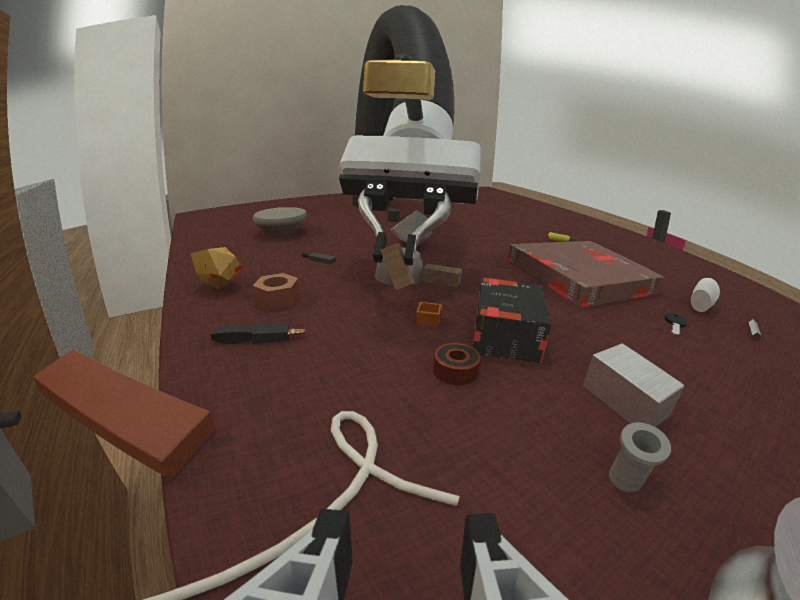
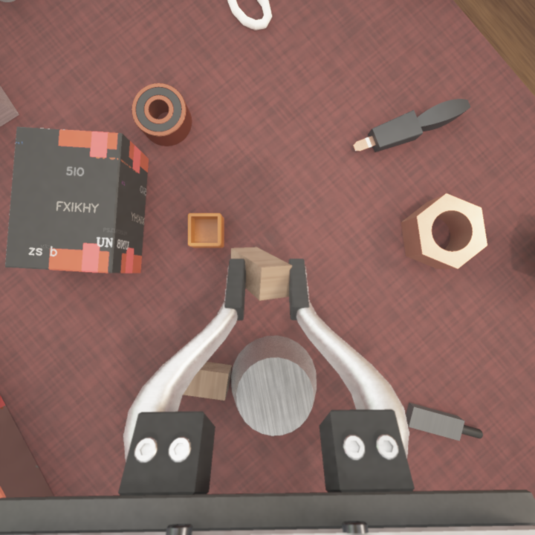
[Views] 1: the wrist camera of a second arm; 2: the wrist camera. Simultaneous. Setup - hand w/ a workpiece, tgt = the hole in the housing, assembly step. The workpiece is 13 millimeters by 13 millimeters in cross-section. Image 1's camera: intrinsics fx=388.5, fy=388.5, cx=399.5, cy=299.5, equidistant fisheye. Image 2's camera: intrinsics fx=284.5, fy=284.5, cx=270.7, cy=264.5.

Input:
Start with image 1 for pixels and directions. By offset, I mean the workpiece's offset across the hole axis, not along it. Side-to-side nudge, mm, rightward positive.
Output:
18.6 mm

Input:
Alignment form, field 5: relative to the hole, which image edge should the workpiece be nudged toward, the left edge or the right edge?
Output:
Right edge

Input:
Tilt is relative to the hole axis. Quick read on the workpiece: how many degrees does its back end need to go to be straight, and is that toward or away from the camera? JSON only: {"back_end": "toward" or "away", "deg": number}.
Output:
{"back_end": "toward", "deg": 22}

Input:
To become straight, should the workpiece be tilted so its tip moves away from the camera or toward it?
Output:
It should be tilted so its tip moves away from the camera.

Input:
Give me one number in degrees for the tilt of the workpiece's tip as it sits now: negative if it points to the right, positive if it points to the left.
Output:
-24°

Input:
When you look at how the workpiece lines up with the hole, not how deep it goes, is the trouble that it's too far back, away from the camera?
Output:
Yes

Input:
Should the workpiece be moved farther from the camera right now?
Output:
No

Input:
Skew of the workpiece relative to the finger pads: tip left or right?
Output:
Right

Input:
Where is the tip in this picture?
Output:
(405, 286)

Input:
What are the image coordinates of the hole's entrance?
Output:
(429, 307)

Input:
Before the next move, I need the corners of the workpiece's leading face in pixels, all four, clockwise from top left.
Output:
(395, 290), (399, 288), (414, 282), (411, 284)

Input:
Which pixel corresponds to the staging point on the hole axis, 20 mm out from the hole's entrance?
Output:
(431, 282)

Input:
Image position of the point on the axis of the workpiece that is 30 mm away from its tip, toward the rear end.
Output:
(391, 249)

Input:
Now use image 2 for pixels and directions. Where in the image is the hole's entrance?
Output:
(204, 229)

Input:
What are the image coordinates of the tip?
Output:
(243, 260)

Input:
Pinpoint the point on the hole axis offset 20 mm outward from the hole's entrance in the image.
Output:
(194, 222)

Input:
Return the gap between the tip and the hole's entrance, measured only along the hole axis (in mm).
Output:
7.6 mm

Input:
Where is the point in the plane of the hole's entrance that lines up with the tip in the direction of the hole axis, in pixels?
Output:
(244, 261)

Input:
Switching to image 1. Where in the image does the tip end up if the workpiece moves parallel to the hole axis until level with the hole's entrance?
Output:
(405, 295)

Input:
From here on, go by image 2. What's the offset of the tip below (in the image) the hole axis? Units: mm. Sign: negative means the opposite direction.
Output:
16.1

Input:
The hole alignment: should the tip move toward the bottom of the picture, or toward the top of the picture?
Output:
Up

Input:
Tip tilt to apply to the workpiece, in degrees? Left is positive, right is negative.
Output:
-27°
